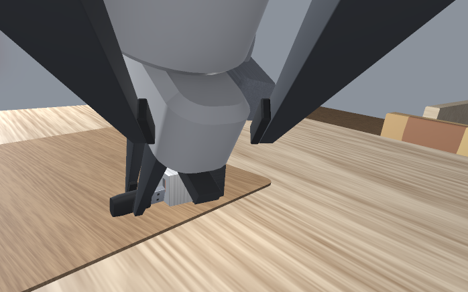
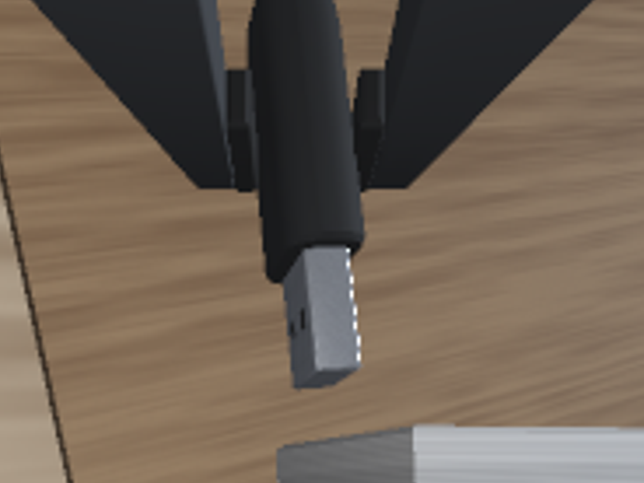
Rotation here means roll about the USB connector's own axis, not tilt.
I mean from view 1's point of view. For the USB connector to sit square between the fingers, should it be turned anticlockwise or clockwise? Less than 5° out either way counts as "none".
clockwise
